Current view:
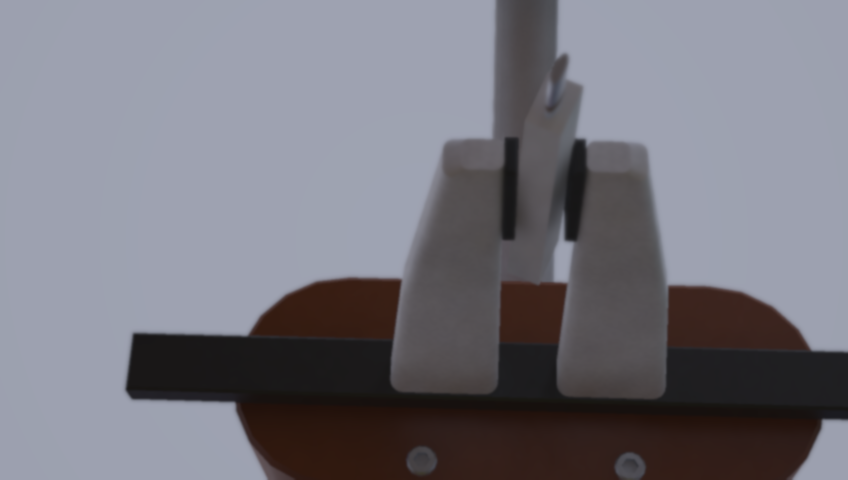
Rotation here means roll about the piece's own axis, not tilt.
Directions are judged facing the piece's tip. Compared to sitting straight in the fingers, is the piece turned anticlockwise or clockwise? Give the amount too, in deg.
Clockwise, 22°
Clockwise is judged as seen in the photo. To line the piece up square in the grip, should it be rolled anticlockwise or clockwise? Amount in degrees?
Anticlockwise, 22°
